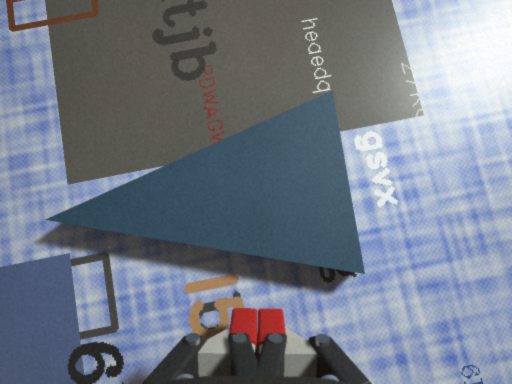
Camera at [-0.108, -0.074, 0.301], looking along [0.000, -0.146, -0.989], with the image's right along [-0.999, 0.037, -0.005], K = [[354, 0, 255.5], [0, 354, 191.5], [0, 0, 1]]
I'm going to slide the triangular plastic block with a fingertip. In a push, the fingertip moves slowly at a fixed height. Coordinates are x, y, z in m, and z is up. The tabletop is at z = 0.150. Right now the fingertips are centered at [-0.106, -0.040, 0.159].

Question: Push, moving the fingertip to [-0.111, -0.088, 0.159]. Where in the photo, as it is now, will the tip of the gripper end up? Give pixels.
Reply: [263, 207]

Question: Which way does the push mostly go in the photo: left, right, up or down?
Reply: up

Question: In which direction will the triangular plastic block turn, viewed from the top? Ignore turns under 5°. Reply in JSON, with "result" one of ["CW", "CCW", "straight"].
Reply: {"result": "CCW"}

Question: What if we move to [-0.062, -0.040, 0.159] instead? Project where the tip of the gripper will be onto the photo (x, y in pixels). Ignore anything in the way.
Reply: [142, 338]

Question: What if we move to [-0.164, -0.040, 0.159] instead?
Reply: [408, 328]
